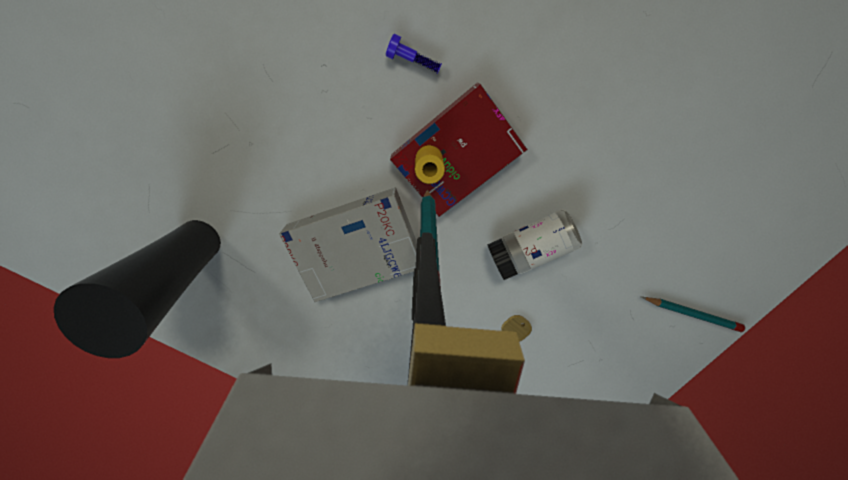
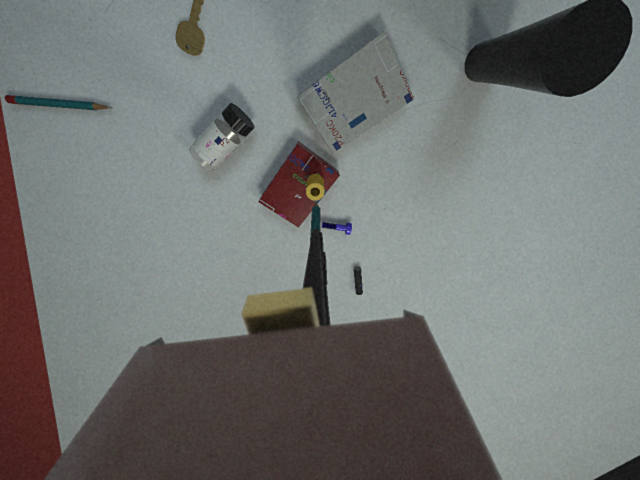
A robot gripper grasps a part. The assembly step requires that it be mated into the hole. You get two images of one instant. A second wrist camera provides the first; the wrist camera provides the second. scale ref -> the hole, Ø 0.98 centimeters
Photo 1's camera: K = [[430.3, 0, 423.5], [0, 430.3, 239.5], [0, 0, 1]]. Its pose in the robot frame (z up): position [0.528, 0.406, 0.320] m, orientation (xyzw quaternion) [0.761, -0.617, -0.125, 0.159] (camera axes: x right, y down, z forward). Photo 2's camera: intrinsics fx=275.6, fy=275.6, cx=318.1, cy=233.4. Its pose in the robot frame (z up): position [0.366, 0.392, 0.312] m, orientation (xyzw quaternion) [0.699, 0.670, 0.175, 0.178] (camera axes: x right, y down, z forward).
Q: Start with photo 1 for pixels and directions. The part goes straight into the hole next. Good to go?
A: No. Swing the part's rear end 3 degrees toward the top of the picture, pivoting on its leading end. Shift the part 2 mm right and 3 mm toward the top of the picture. Then guide it straight in.
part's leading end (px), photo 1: (427, 190)
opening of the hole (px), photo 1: (429, 169)
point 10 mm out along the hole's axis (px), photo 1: (430, 173)
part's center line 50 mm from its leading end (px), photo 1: (428, 227)
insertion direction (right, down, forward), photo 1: [-0.01, -0.40, 0.92]
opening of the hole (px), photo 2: (315, 192)
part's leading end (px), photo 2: (316, 202)
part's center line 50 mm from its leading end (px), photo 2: (315, 226)
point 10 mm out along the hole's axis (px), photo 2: (315, 195)
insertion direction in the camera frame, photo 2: [-0.01, -0.48, 0.88]
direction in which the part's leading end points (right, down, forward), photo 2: [0.00, -0.44, 0.90]
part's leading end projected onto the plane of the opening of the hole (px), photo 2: (316, 188)
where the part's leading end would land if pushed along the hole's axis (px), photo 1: (426, 174)
